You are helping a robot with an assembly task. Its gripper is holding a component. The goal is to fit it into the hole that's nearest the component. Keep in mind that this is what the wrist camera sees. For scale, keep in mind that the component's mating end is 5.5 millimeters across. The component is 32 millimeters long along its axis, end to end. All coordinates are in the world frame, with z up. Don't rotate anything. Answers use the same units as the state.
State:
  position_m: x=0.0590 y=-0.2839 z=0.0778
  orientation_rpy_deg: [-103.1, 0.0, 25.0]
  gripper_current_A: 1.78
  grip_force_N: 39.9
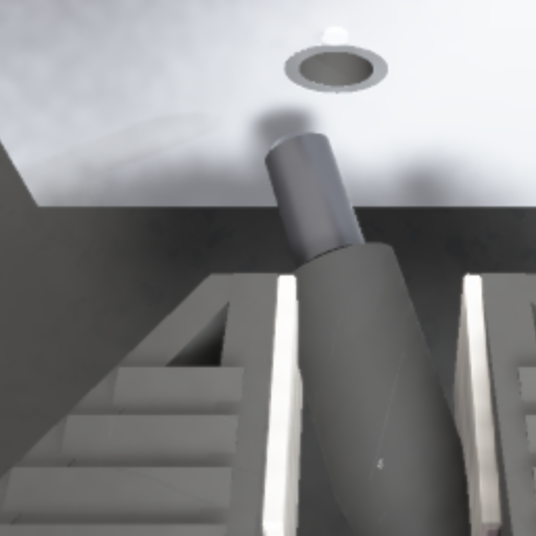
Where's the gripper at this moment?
x=0.0590 y=-0.2839 z=0.0778
